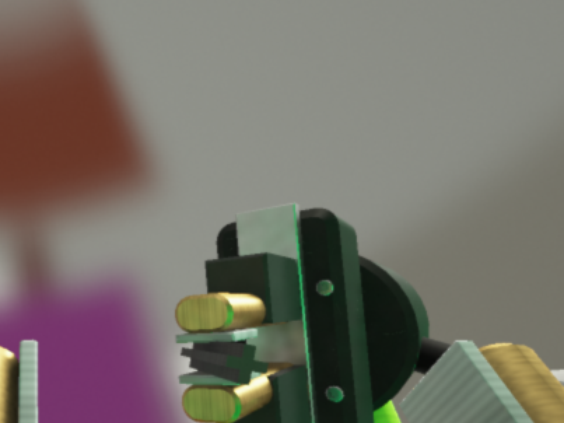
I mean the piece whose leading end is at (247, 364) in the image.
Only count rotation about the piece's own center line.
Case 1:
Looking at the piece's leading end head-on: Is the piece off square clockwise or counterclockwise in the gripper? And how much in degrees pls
14° clockwise

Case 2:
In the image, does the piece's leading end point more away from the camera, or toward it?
Toward

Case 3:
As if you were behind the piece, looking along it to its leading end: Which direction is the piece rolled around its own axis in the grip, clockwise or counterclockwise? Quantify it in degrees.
14° counterclockwise

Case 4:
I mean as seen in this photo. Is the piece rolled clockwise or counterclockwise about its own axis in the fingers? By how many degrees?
14° clockwise
